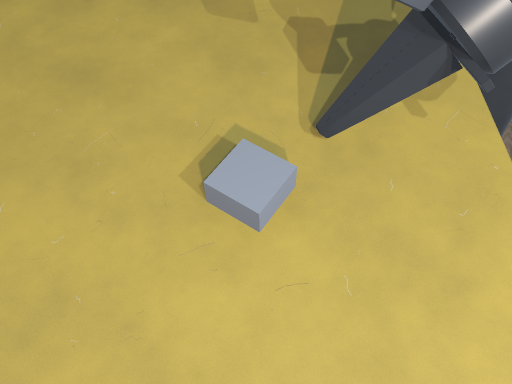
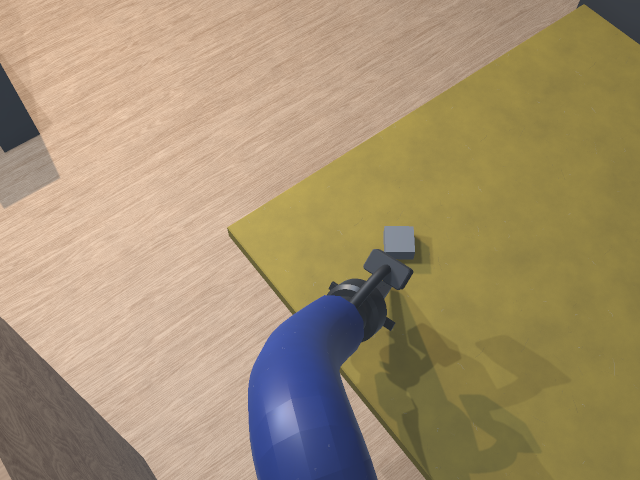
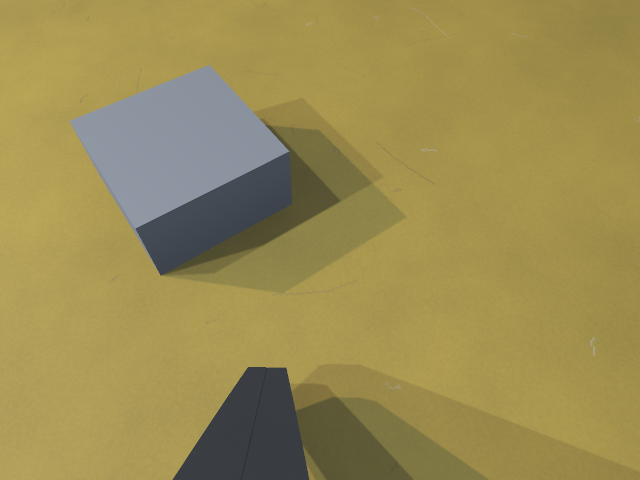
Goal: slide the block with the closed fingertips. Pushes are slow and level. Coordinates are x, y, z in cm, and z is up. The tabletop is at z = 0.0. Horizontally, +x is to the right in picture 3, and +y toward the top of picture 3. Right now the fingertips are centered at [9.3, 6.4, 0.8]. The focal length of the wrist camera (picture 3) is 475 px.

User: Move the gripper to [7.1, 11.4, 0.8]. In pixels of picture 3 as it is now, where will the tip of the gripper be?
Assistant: [200, 205]

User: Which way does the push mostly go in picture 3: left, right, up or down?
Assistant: up

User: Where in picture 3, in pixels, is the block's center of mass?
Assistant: [186, 164]

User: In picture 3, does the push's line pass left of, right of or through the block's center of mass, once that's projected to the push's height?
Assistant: Through it

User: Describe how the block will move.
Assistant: It slides along with almost no turn.

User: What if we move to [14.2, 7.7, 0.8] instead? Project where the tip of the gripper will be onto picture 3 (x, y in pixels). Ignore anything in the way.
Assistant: [474, 330]
